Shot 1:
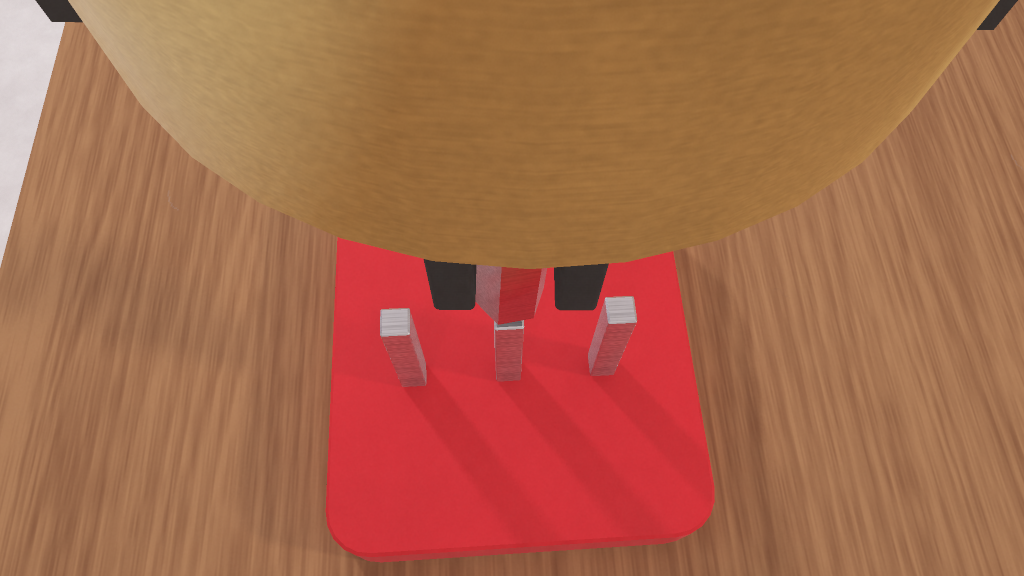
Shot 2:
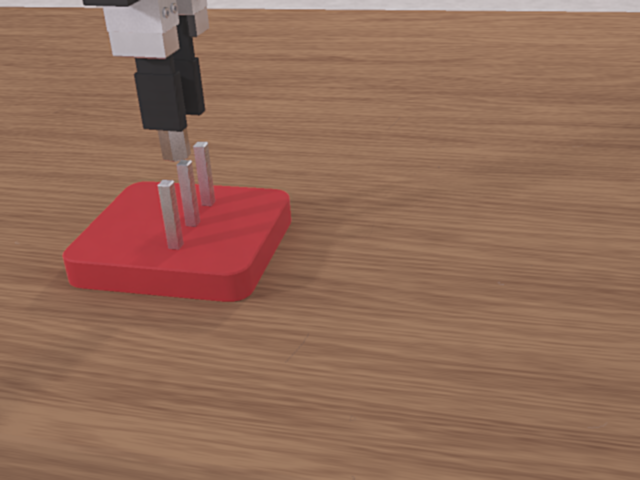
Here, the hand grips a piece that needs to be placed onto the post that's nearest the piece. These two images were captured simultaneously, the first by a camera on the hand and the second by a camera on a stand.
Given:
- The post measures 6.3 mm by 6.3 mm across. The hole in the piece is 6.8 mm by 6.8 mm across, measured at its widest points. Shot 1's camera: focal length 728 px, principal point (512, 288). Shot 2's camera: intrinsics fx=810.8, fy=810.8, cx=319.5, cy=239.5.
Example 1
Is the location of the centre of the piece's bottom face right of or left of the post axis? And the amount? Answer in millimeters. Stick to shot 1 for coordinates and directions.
0 mm
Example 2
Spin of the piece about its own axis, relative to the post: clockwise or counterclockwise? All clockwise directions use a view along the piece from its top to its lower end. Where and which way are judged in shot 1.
Counterclockwise
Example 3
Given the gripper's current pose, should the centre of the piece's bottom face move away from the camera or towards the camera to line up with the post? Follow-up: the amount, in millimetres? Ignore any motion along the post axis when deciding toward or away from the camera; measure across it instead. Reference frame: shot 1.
Towards, 4 mm
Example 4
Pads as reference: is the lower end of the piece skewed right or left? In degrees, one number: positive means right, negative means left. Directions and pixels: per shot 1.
-2
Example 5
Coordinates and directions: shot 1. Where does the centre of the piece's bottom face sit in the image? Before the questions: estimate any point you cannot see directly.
(508, 294)
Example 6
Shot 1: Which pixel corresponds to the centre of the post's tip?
(508, 315)
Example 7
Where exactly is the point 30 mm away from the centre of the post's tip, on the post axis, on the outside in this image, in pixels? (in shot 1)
(509, 249)
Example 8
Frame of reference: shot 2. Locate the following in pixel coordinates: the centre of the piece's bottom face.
(177, 156)
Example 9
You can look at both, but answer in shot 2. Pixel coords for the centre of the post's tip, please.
(183, 162)
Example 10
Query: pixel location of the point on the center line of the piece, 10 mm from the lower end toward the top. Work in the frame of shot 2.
(173, 138)
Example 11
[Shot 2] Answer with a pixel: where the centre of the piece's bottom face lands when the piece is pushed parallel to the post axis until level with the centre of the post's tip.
(177, 161)
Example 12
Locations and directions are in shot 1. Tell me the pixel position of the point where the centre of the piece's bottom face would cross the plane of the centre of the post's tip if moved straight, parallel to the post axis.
(508, 300)
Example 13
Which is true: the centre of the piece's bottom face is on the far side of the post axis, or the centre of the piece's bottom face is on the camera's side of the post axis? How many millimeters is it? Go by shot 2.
Far side, 2 mm
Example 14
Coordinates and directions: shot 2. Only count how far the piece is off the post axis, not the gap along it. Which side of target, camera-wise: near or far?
Far.
